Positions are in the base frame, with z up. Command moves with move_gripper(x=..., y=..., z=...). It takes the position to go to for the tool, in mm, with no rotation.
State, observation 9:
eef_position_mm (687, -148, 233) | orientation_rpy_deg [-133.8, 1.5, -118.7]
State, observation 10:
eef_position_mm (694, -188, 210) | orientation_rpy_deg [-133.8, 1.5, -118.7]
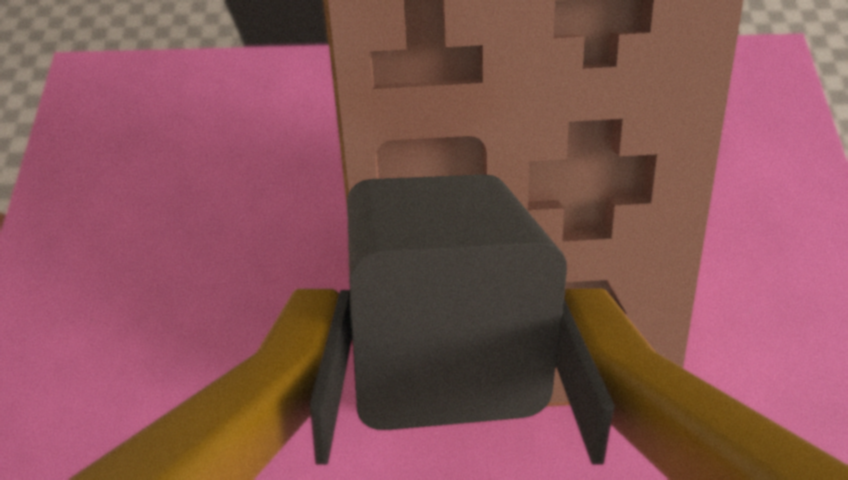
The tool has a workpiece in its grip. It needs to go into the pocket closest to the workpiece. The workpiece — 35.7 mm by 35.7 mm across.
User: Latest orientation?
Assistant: [-133.8, 1.5, -118.7]
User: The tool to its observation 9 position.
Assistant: move_gripper(x=687, y=-148, z=233)
